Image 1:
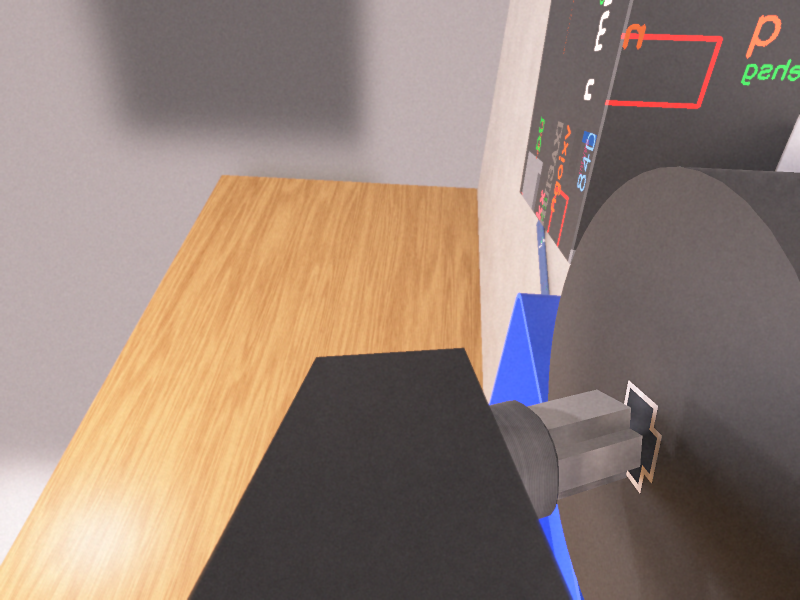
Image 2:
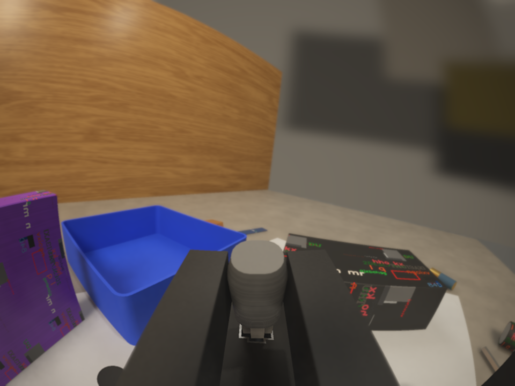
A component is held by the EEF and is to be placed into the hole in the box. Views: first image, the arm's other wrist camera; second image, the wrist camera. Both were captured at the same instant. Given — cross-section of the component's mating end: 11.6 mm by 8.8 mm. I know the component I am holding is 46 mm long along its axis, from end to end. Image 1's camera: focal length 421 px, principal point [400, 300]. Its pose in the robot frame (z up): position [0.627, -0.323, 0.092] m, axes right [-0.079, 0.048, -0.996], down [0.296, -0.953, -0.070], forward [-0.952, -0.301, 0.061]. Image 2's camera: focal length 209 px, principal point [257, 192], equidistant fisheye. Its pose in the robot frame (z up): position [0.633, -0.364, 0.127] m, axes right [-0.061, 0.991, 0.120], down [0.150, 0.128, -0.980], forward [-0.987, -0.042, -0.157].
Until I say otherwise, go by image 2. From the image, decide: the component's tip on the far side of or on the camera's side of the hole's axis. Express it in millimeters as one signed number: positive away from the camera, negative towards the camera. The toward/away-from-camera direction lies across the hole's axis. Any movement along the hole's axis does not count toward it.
0

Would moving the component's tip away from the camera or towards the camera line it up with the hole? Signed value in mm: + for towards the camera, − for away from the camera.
0

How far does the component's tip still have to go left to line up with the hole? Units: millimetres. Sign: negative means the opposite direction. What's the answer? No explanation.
0

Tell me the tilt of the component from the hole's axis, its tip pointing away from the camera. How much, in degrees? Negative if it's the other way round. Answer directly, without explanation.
23

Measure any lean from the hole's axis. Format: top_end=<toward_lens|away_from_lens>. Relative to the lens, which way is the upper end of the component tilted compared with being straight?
top_end=toward_lens

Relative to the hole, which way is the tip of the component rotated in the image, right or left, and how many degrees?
Right, 4 degrees

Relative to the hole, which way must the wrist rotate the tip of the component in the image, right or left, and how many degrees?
Left, 4 degrees
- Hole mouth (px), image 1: [634, 434]
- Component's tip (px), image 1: [612, 432]
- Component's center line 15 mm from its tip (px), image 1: [529, 455]
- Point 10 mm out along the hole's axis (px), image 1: [568, 428]
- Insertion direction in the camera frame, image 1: [1.00, 0.07, -0.06]
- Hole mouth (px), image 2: [256, 331]
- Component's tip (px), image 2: [257, 326]
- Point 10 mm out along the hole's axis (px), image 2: [259, 315]
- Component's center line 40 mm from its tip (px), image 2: [257, 271]
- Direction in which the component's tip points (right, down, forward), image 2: [0.00, 0.85, 0.53]
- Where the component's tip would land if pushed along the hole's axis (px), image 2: [256, 331]
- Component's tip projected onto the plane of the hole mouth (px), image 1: [634, 434]

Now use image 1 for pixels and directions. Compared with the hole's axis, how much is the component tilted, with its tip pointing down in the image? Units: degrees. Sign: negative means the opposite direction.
-16
